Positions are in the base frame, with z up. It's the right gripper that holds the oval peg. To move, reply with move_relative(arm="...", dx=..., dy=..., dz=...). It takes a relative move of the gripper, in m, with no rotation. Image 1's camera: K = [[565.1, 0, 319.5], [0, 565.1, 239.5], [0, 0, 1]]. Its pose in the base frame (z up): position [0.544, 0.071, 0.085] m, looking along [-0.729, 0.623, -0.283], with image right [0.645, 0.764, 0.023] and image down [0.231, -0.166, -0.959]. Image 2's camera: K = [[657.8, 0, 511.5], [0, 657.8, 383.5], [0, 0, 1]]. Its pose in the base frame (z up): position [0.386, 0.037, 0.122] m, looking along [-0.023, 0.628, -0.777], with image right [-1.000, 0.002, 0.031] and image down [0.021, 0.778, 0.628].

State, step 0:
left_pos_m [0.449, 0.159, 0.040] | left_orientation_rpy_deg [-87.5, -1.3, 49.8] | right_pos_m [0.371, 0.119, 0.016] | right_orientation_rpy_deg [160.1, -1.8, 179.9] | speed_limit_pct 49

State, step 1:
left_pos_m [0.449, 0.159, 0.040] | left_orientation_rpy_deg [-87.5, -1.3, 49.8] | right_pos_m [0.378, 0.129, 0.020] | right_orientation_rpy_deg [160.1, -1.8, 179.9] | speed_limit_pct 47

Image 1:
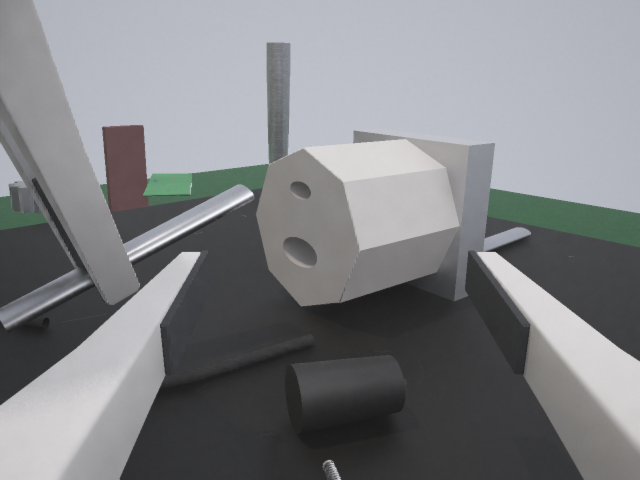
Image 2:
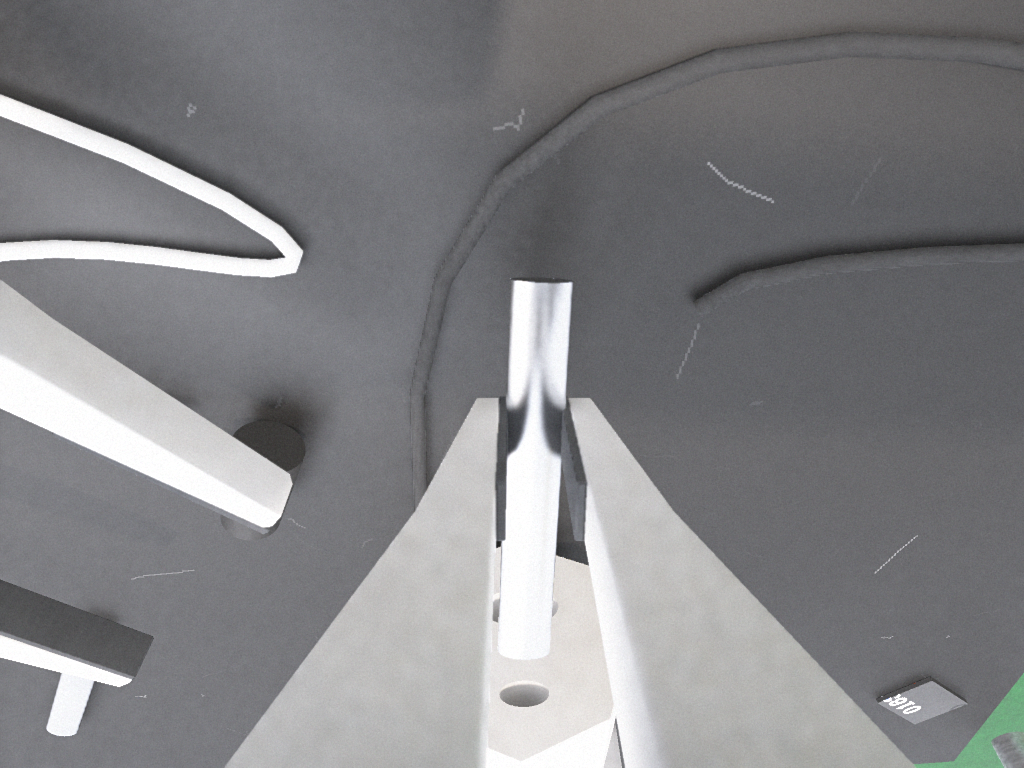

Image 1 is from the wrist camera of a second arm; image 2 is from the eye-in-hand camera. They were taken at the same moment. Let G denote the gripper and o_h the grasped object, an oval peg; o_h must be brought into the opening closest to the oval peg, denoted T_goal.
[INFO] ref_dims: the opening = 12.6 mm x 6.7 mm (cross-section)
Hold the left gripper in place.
move_relative(arm="left", dx=0.000, dy=0.000, dz=0.000)
